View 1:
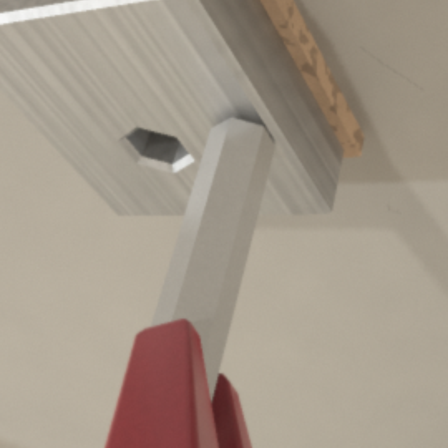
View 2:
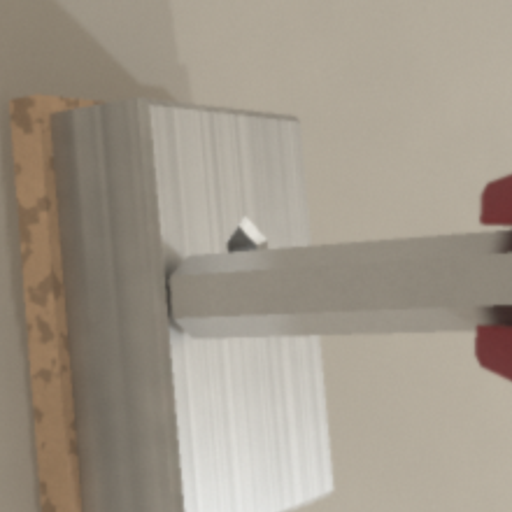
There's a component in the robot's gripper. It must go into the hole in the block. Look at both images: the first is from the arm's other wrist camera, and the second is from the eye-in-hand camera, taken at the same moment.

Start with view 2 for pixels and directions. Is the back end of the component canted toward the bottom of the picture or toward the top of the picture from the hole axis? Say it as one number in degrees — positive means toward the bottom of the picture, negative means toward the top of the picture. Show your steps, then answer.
Tip at [185, 297]
30 mm back along its center line: [466, 282]
If it were straight, that would be at [466, 282]
The difference has a component of 0.0 px toward the bottom of the picture
At about 10.41 px/mm, that's 0.0 / 10.41 = 0.0 mm
Its back end leans asin(0.0 / 30) = 0° that way
Answer: 0

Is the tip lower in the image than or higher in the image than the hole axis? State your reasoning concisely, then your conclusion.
Tip at [185, 297], hole at [249, 266]
Gap along the axis ≈ 0.1 mm
Pushed straight in, it lands at [184, 297]
Its miss has a component of 27.3 px toward the bottom of the picture
Scale that way ≈ 8.46 px/mm
Offset = 27.3 / 8.46 = 3.2 mm
Answer: lower

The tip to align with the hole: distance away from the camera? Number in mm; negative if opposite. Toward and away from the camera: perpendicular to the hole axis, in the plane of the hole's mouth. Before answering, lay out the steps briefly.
View 2: tip at [185, 297], hole at [249, 266]
View 1: tip at [243, 134], hole at [155, 150]
Let g be the gap along the axis, d the offset away from view 2's camera, and s the offset downward in view 2
s ≈ 3.2 mm
In view 2 it looks -7.2 mm out along the axis: 0.9 g + 0.44 d - 0.01 s = -7.2
In view 1 it looks 11.0 mm across the axis (right is positive): -0.79 d - 0.61 s = 11.0
Solving: g = 0.1 mm, d = -16.4 mm
Answer: 16.4

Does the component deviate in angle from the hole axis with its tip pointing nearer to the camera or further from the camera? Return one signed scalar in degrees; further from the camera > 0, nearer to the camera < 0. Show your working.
If it were straight, the component would be seen about 61° from end-on
It's seen about 61° from end-on
Its back end leans 61 - 61 = 0°
Answer: 0
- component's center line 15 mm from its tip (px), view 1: [218, 226]
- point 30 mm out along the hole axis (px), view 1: [92, 334]
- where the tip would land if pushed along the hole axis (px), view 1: [244, 133]

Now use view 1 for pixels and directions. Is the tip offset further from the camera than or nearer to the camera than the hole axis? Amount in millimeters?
12.1 mm nearer

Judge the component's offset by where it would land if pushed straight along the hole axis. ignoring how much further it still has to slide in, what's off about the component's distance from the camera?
it's too close
